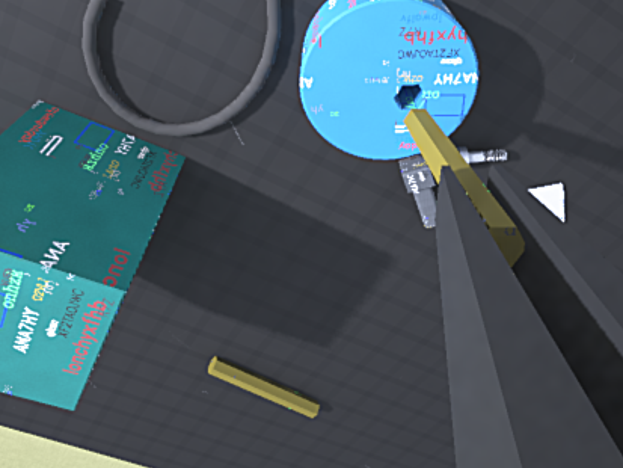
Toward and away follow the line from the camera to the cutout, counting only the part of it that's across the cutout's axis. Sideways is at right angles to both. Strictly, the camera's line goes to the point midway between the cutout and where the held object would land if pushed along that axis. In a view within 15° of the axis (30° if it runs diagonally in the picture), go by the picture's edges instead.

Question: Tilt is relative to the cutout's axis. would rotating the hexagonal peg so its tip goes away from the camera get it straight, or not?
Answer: no
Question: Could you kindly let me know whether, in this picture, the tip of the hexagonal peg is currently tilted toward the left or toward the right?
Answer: The tip is tilted toward the left.
